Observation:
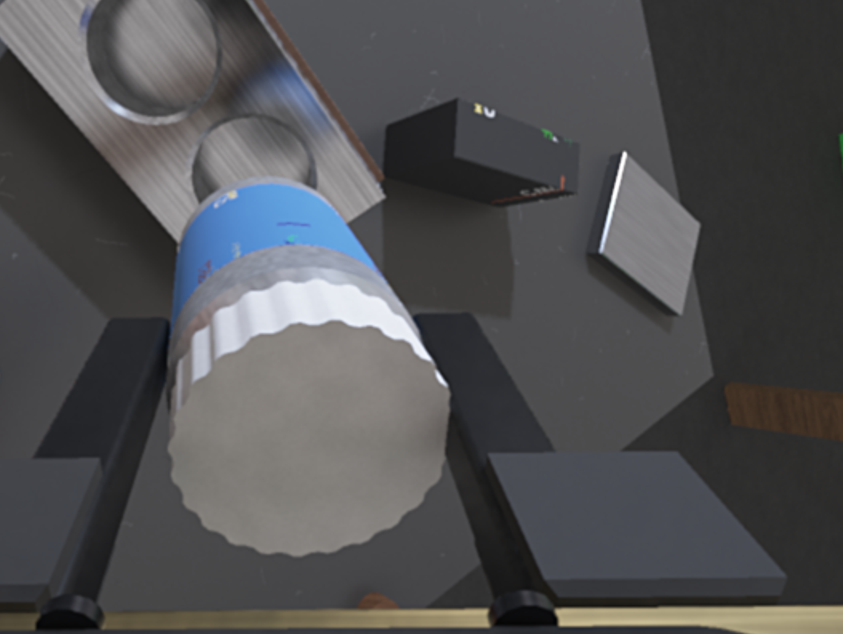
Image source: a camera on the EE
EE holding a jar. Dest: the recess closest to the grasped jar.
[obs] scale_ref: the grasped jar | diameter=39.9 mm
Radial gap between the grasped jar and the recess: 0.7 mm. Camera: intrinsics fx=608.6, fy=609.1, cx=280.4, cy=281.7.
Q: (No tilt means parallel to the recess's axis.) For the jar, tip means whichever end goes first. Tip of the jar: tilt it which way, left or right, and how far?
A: 7° to the right
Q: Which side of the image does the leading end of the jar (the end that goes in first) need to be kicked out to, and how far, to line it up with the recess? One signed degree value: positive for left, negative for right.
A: -7°
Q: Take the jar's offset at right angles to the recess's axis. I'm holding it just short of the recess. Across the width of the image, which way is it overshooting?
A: To the right.
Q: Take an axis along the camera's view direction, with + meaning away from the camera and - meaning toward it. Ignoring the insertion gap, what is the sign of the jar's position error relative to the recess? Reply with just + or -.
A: -
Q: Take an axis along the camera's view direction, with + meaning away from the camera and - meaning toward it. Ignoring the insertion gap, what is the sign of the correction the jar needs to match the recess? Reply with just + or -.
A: +
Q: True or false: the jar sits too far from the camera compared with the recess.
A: False
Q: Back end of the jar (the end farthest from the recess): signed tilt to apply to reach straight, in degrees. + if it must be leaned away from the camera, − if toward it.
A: 2°
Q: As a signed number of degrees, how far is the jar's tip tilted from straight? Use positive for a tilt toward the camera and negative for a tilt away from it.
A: -2°
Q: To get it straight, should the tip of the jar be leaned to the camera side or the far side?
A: Lean it 2° to the camera side.
